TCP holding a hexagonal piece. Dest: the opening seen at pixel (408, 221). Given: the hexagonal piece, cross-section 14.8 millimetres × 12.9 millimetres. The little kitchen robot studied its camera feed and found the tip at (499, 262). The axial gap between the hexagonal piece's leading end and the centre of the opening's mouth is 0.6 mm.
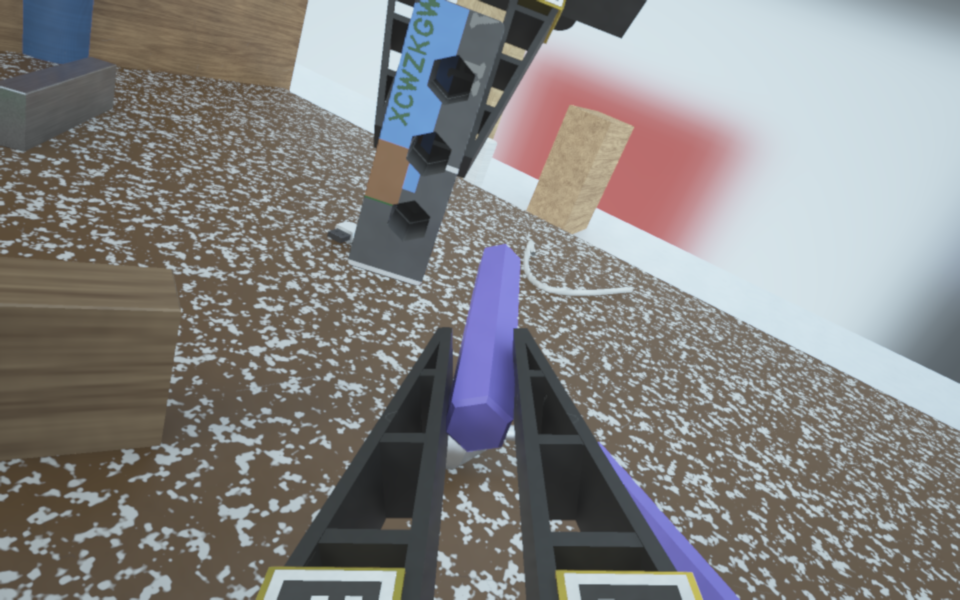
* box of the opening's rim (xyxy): [387, 200, 429, 240]
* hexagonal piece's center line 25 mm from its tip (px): (495, 290)
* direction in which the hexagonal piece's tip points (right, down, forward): [0.08, -0.41, 0.91]
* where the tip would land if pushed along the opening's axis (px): (499, 261)
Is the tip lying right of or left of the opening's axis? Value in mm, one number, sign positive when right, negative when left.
33.2
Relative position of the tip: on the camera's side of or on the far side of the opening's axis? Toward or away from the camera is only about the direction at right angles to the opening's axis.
far side
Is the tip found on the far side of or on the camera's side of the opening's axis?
far side
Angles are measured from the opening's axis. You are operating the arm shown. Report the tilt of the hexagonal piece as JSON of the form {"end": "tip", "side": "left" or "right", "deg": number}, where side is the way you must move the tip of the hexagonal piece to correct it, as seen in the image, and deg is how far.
{"end": "tip", "side": "left", "deg": 4.1}
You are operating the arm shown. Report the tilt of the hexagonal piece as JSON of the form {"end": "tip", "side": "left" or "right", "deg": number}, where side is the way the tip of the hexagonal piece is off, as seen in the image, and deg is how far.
{"end": "tip", "side": "right", "deg": 4.1}
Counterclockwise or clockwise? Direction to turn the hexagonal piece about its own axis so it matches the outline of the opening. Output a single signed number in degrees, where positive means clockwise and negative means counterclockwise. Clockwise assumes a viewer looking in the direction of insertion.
1.9
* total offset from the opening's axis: 34.5 mm
